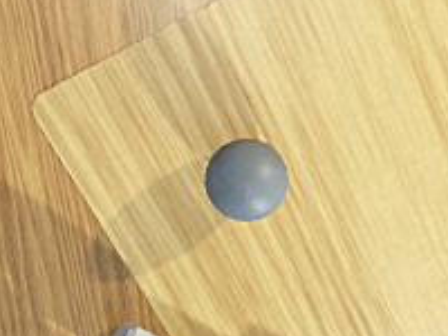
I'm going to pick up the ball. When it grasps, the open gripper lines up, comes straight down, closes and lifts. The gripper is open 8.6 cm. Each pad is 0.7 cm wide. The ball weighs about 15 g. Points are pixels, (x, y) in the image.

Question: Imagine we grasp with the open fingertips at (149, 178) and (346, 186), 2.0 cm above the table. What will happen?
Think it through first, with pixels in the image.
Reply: Way in: clear.
The fingers overlap it by 1.6 cm from their tips.
Width at the pads: 3.5 cm
Once gripped, the pads press on it about 10° from head-on.
Weight: about 15 g
Center of mass: (246, 180), 0.0 cm horizontally from the middle of where it's gripped
The pads can hold that.
Answer: It's held firmly, and lifts cleanly.
